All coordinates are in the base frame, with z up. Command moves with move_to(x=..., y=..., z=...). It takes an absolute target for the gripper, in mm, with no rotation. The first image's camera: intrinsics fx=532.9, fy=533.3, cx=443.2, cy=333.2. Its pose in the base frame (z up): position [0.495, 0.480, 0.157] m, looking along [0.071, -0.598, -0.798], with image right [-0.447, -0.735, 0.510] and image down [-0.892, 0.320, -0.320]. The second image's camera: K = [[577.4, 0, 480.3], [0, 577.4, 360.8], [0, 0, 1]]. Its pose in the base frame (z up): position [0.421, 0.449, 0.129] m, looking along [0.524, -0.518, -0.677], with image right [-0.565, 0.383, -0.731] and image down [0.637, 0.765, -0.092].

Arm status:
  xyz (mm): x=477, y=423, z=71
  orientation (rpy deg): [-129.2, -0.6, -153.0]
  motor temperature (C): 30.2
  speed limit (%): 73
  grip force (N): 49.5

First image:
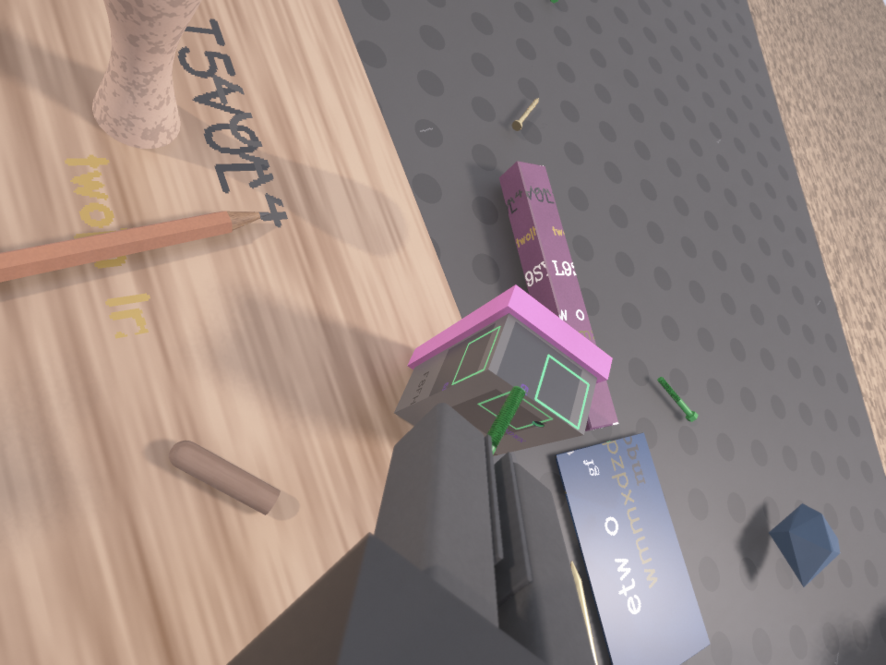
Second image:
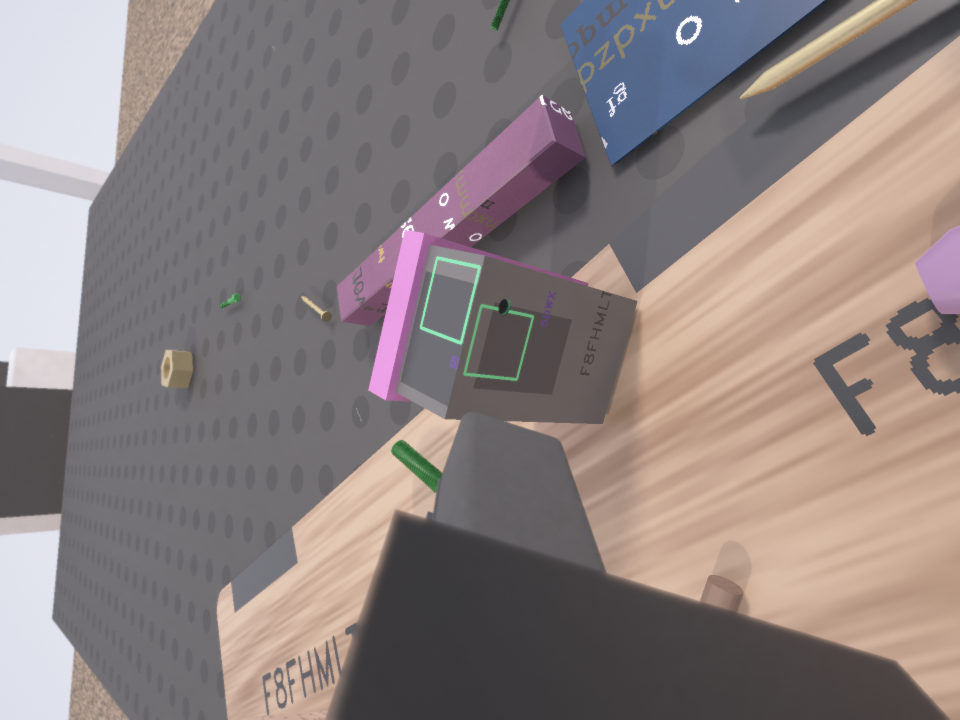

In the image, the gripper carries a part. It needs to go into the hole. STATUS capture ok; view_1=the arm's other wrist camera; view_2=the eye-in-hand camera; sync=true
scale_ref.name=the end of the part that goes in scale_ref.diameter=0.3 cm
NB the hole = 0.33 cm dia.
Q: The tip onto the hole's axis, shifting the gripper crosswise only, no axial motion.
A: move_to(x=456, y=408, z=44)
